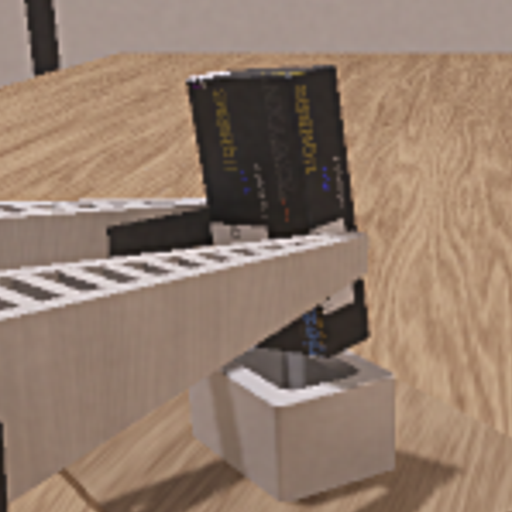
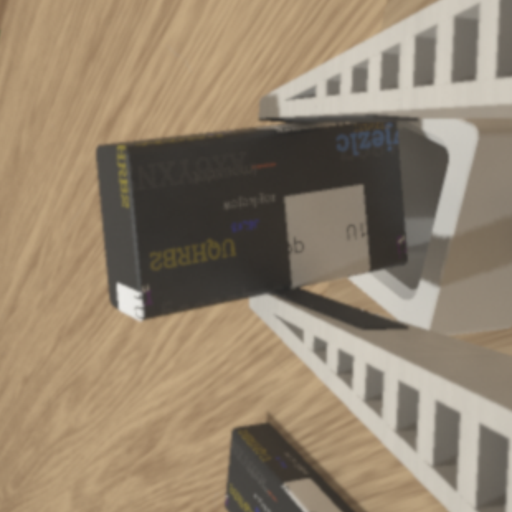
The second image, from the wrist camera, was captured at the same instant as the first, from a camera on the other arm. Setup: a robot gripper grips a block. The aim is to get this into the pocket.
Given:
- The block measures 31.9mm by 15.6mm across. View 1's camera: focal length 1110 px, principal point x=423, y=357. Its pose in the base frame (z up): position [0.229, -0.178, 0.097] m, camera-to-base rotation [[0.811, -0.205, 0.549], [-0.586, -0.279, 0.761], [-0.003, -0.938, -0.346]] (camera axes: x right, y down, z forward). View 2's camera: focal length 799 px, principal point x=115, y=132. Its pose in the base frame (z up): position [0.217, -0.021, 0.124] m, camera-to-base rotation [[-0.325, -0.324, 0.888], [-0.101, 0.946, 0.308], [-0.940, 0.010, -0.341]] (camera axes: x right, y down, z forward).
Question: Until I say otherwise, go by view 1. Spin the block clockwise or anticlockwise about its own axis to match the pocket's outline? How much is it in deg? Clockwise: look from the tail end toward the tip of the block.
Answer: Clockwise, 18.8 degrees
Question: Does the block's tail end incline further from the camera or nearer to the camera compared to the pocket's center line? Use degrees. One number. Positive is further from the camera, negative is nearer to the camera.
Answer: 1.4
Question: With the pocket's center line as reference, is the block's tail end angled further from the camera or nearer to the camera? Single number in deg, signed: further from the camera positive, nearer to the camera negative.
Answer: 1.4
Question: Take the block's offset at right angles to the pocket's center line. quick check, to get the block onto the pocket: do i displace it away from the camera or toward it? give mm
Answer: away from the camera, 3.1 mm
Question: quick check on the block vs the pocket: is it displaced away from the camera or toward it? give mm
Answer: toward the camera, 3.1 mm
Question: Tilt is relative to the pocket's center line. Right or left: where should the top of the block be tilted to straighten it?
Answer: right
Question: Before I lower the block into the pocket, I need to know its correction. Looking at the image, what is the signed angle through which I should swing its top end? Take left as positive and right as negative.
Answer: -5.7°
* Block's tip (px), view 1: x=300, y=340
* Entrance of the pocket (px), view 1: x=286, y=359
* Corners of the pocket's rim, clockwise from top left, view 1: x=222, y=347, x=283, y=334, x=354, y=372, x=289, y=388
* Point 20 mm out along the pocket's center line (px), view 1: x=282, y=279
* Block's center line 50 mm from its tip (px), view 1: x=267, y=126
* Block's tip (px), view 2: x=378, y=188
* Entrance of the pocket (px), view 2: x=400, y=208
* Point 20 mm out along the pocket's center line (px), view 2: x=322, y=212
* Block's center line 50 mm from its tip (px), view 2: x=172, y=221
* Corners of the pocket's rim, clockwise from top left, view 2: x=391, y=123, x=444, y=150, x=409, y=295, x=362, y=258
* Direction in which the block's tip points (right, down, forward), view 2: [0.92, -0.10, 0.39]
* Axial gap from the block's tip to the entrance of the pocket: 5.9 mm
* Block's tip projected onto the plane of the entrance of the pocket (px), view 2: x=400, y=187
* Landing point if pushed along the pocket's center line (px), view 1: x=301, y=363
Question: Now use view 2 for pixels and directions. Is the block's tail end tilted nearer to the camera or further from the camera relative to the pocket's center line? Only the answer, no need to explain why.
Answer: Nearer
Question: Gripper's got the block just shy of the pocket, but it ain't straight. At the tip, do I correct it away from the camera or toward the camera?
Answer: Toward
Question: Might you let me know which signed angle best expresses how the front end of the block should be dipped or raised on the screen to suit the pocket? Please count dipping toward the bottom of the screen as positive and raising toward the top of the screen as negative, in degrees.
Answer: +5.4°
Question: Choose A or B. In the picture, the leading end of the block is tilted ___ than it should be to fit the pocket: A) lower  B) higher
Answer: B
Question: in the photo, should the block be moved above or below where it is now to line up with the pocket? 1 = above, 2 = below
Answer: 2
